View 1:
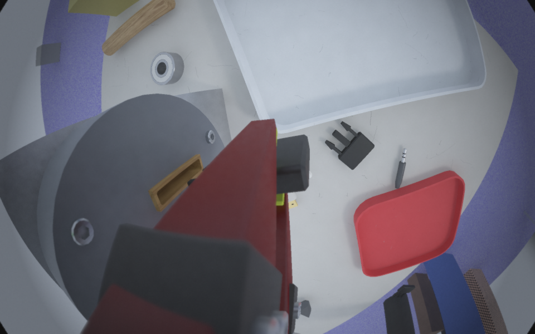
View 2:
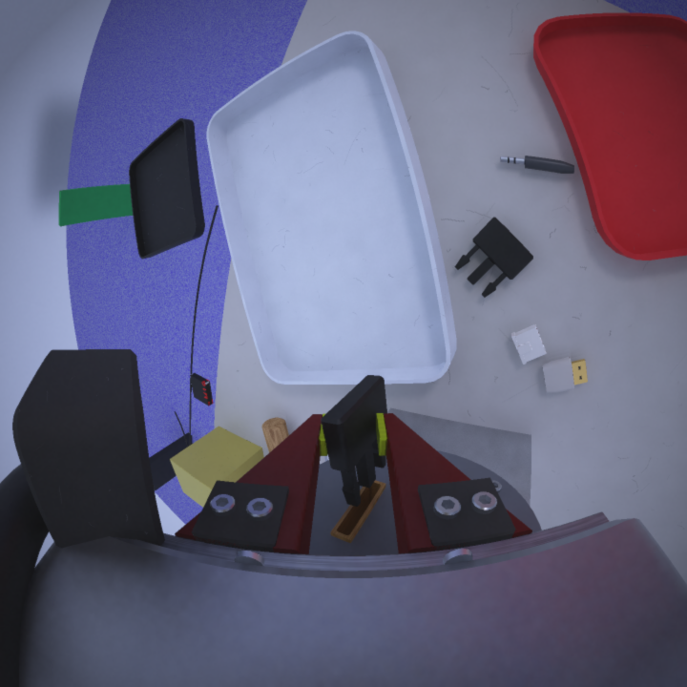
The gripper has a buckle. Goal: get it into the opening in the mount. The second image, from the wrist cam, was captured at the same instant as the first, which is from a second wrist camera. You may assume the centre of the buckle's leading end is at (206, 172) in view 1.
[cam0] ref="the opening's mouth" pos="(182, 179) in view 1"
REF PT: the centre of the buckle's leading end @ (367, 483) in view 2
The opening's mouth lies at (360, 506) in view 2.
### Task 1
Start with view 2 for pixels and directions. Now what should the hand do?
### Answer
Swing the buckle's tail end 6° right and 3° closer to the camera, pivoting on its leading end. Move the buckle 2.6 mm left and 5.1 mm closer to the camera. Then guide it straight in.

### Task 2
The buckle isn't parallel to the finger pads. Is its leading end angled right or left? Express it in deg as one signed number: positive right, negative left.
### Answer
+7

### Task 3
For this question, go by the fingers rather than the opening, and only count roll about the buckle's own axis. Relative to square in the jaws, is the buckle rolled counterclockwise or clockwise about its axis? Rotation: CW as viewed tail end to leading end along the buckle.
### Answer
Clockwise
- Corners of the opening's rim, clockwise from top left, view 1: (156, 192), (199, 158), (202, 169), (161, 206)
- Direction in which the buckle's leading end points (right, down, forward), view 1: [-0.95, 0.14, 0.29]
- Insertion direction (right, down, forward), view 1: [-0.97, 0.03, 0.24]
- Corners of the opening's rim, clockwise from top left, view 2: (370, 481), (381, 484), (348, 536), (335, 530)
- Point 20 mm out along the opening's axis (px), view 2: (359, 467)
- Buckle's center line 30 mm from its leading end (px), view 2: (357, 413)
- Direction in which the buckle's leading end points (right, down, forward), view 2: [0.14, 0.95, 0.29]
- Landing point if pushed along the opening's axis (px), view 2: (367, 496)
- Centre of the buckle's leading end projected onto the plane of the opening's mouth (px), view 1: (190, 172)

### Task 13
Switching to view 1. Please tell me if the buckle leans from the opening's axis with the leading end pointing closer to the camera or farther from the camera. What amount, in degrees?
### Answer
Farther, 3°

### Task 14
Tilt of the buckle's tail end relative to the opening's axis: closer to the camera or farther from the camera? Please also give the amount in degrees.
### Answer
Closer, 3°
